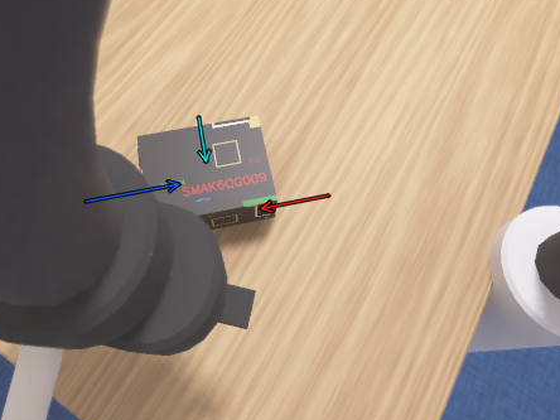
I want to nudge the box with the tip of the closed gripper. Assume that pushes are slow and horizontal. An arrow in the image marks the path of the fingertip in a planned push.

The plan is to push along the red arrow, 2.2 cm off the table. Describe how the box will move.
It slides, and turns clockwise by about 10° (seen from above).

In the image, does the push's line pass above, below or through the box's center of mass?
Below it

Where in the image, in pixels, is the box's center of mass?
[207, 177]
